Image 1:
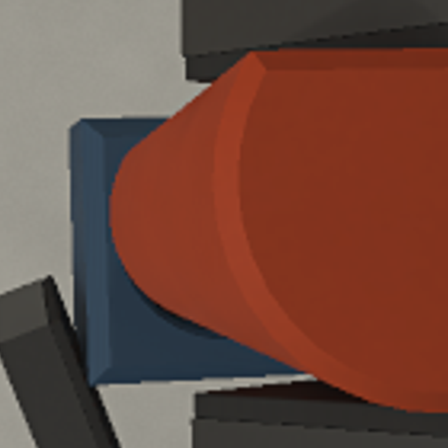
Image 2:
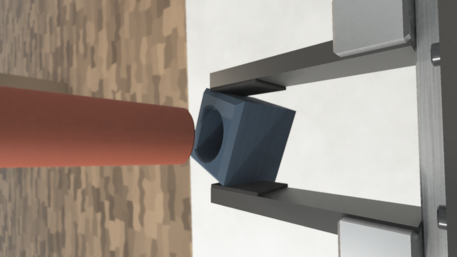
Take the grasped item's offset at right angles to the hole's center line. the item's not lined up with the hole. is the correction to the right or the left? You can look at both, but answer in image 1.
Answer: to the right
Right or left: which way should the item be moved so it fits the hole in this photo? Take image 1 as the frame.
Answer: right
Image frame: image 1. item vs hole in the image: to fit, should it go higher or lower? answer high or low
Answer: low
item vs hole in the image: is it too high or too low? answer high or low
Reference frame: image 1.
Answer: high
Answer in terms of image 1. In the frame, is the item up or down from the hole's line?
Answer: It's up from the line in the frame.
